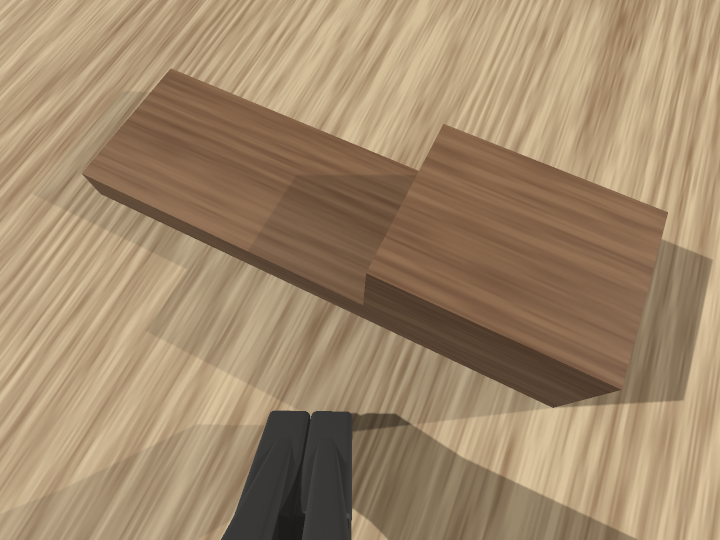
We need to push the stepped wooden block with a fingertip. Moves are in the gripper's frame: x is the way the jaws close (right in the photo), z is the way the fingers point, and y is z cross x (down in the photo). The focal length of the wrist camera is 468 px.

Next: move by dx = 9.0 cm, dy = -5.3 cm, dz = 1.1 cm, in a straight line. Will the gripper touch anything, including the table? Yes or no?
Yes

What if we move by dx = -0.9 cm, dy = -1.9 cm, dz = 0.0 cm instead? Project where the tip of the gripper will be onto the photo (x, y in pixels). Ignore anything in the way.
(274, 368)
